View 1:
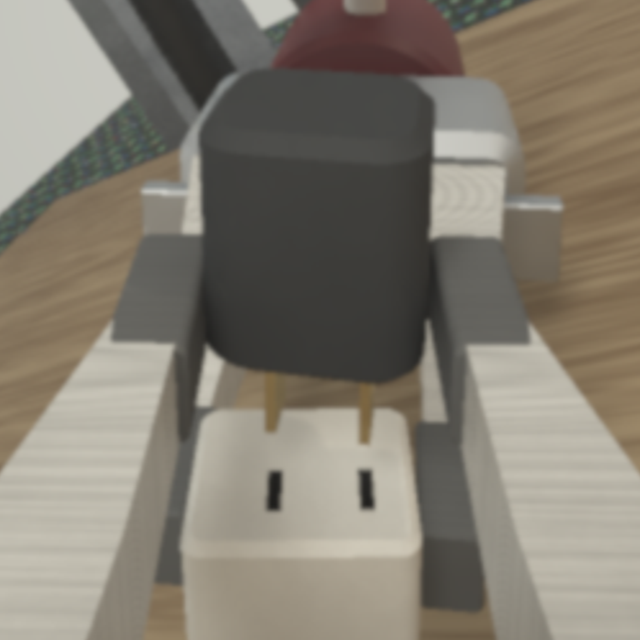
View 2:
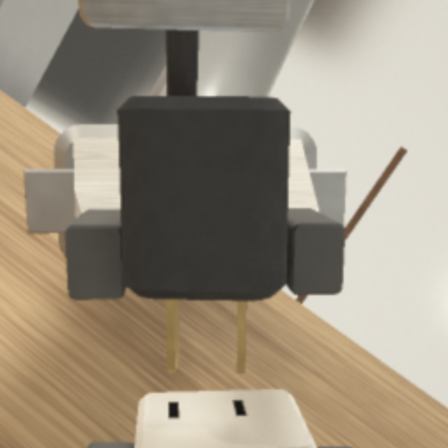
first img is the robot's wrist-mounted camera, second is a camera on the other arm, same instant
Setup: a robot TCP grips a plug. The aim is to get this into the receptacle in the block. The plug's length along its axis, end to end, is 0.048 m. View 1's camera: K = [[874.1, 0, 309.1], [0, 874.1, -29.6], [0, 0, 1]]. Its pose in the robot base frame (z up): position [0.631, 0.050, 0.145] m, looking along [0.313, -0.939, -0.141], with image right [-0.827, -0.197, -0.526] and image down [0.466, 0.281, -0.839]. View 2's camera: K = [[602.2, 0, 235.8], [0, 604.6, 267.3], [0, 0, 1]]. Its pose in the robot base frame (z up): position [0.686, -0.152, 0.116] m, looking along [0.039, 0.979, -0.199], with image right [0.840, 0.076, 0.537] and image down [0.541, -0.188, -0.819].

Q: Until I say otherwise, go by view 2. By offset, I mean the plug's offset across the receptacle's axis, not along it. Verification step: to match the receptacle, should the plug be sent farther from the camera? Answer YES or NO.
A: YES

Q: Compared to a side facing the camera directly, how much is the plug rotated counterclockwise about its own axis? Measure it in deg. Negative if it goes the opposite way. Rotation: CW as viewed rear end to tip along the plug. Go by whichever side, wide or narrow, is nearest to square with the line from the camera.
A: -5

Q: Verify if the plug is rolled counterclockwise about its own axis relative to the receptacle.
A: No

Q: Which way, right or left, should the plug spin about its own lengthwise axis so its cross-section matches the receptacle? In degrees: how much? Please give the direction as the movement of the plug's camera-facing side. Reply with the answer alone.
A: Right, 9°

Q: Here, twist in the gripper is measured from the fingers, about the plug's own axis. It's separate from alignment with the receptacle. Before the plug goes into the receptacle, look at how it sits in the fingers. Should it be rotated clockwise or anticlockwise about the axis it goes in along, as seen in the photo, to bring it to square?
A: It should be rotated anticlockwise.
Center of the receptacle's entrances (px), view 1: (320, 489)
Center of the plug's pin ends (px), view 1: (320, 423)
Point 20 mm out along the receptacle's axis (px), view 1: (318, 365)
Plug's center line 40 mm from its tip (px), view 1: (320, 158)
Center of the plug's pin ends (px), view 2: (207, 367)
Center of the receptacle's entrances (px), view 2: (206, 409)
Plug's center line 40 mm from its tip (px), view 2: (207, 147)
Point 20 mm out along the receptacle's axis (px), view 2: (208, 309)
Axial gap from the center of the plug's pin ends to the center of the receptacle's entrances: 9.3 mm
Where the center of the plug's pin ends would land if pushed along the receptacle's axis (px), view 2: (206, 413)
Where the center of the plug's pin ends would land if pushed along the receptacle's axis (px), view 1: (321, 479)
